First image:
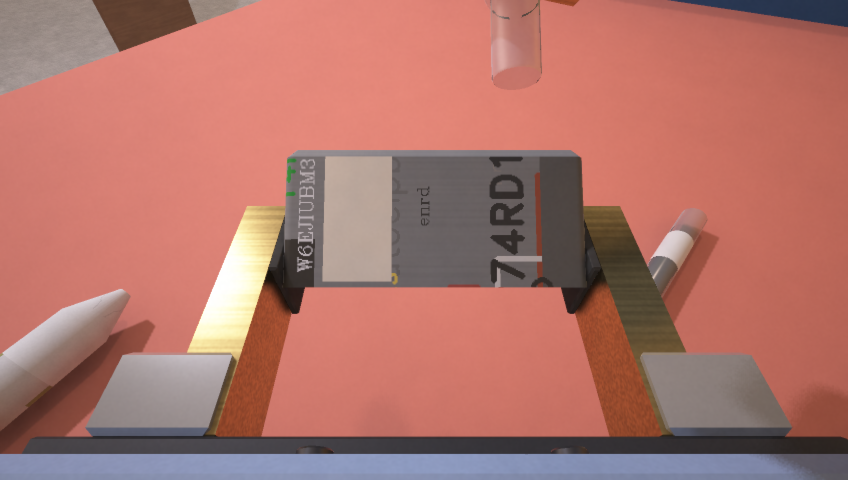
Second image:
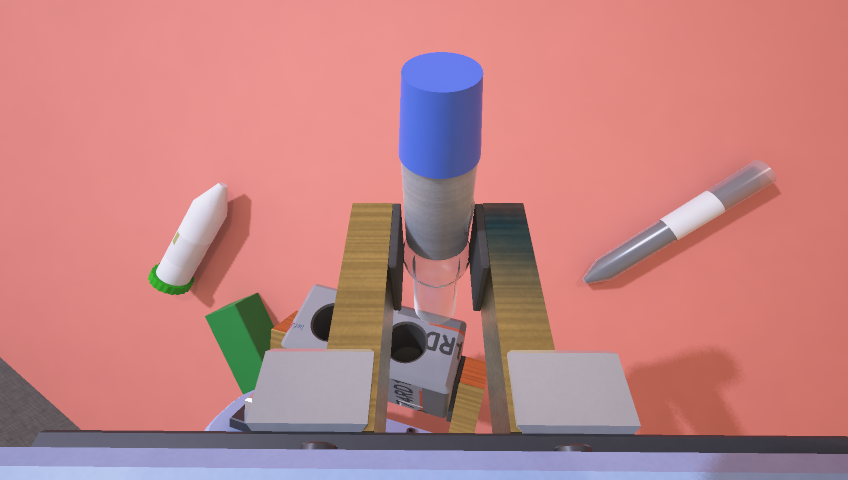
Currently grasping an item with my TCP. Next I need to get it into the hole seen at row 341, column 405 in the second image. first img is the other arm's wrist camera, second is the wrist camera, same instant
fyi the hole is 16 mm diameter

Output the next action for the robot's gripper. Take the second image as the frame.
Shift the item 11.1 mm left. Then slide it straight in.
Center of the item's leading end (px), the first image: [516, 78]
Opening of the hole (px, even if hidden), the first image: [482, 164]
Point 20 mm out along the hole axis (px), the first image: [481, 92]
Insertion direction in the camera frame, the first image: [0.00, 1.00, -0.09]
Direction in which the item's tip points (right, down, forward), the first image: [0.00, 1.00, -0.09]
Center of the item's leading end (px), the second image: [434, 306]
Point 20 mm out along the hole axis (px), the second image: [403, 316]
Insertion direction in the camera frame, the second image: [0.01, 0.64, 0.77]
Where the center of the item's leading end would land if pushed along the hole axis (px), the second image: [433, 340]
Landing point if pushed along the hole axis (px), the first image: [518, 167]

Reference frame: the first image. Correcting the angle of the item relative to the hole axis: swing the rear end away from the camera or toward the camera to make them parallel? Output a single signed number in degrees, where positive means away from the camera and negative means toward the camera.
0
